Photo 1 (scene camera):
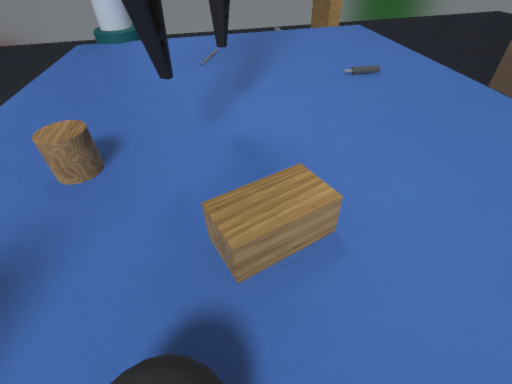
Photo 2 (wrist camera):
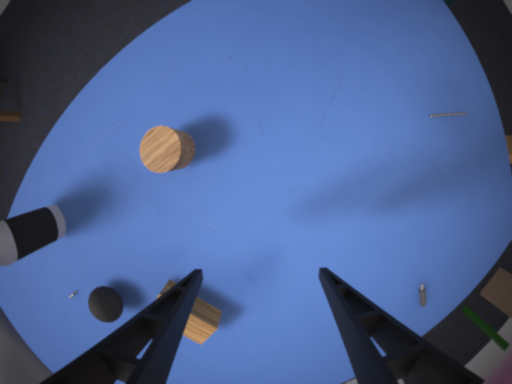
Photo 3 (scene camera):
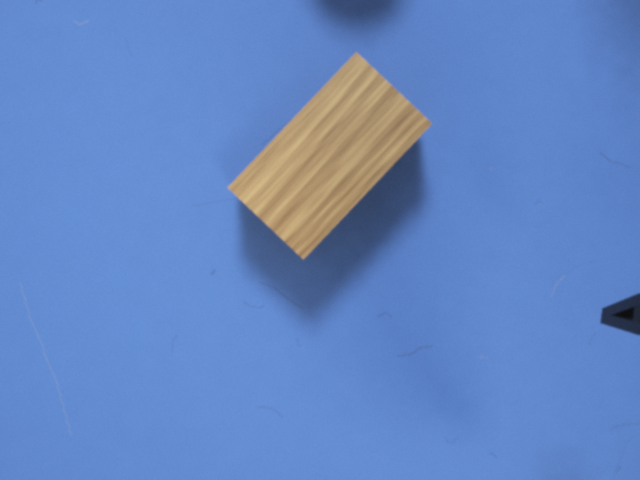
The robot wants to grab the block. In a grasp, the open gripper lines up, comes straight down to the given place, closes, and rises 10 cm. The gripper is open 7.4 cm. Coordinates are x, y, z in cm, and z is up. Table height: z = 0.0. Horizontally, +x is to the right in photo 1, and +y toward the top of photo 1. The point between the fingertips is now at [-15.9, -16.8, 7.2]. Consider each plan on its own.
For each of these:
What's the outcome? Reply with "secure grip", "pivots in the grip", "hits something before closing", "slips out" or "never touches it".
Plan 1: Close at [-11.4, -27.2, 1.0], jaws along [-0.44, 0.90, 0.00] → secure grip
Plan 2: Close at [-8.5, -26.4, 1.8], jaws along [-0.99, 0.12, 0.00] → slips out
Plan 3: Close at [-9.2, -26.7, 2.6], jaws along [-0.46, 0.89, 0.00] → secure grip
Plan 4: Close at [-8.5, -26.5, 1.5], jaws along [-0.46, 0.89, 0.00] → secure grip
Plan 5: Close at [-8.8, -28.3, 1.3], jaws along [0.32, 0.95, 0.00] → slips out
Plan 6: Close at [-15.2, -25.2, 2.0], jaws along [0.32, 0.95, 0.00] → never touches it
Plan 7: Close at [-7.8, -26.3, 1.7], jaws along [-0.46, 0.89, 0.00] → secure grip
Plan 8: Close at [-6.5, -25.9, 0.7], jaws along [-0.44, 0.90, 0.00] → never touches it
